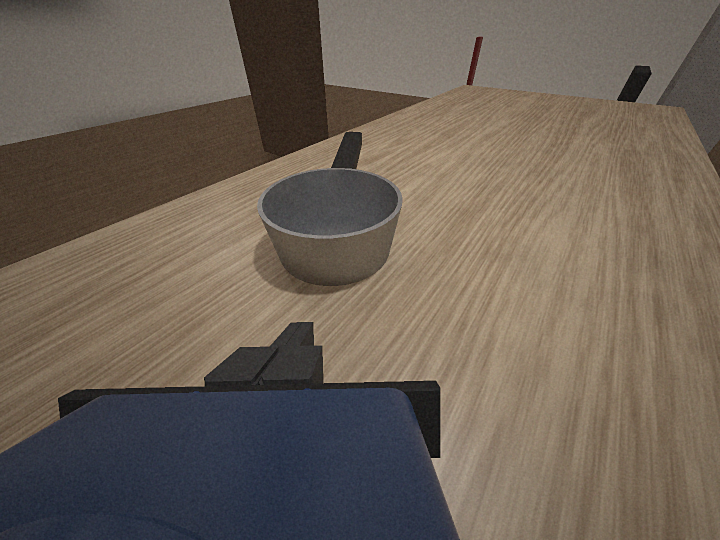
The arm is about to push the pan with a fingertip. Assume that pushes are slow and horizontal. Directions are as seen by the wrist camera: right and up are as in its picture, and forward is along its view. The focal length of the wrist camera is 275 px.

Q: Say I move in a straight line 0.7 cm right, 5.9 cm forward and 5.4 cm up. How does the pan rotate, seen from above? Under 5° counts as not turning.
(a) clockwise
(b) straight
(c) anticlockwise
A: b

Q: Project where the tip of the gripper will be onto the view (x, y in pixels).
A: (326, 255)

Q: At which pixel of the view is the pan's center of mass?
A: (335, 221)

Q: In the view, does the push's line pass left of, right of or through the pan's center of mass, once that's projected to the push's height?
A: Through it
